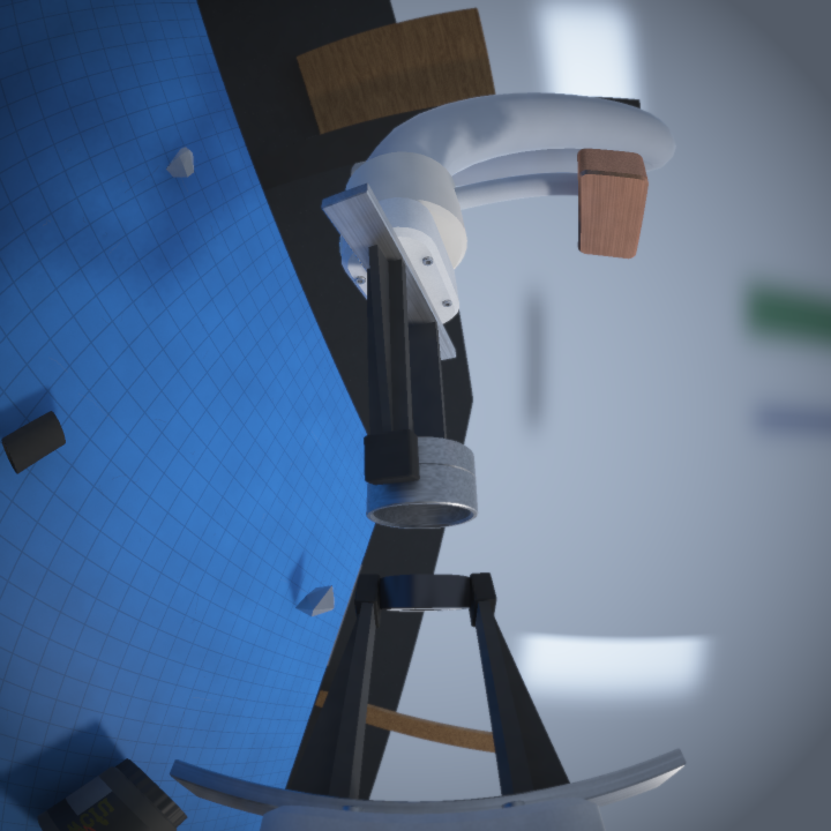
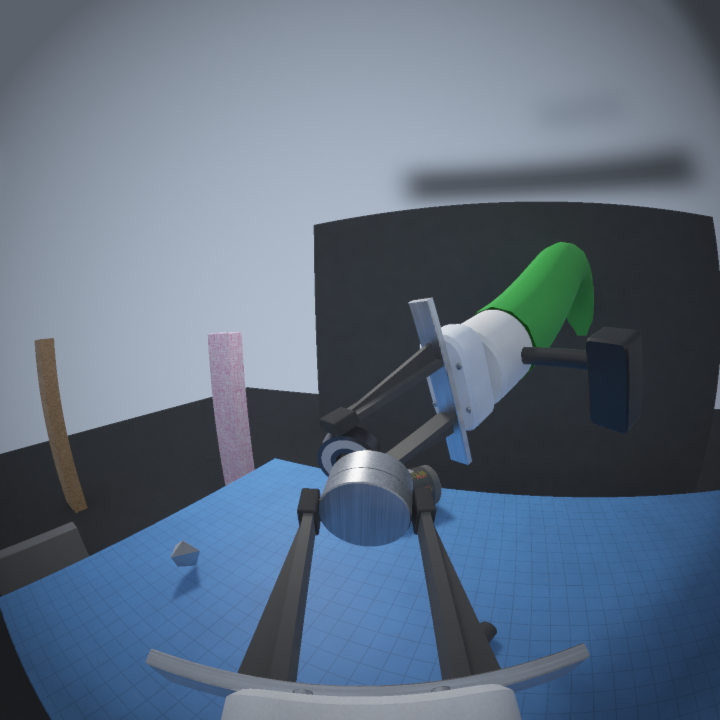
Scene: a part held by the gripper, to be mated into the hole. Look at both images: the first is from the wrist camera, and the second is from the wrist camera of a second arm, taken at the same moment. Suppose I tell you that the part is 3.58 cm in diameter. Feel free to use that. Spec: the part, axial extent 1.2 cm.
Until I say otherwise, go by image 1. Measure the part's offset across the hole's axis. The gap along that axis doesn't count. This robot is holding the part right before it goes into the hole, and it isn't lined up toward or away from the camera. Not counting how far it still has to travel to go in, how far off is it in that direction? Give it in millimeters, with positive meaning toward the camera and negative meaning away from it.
-17 mm

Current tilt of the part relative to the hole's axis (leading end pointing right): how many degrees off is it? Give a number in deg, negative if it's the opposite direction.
0

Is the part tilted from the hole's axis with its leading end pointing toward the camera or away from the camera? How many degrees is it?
away, 3 degrees

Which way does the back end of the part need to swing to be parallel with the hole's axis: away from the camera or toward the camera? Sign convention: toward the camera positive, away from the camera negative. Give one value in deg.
-3
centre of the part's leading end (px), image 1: [424, 579]
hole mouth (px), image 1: [422, 517]
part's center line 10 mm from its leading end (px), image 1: [425, 603]
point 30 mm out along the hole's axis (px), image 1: [422, 597]
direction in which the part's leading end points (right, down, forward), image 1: [0.00, -0.85, 0.52]
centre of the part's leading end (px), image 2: [347, 462]
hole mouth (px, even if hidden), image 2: [370, 484]
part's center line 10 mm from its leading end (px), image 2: [351, 452]
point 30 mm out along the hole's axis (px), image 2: [377, 451]
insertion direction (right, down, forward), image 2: [-0.15, 0.31, -0.94]
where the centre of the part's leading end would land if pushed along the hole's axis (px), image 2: [339, 487]
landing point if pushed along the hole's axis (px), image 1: [424, 526]

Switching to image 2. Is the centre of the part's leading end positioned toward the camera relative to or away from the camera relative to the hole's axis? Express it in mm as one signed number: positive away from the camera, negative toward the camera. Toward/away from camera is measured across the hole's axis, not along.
7
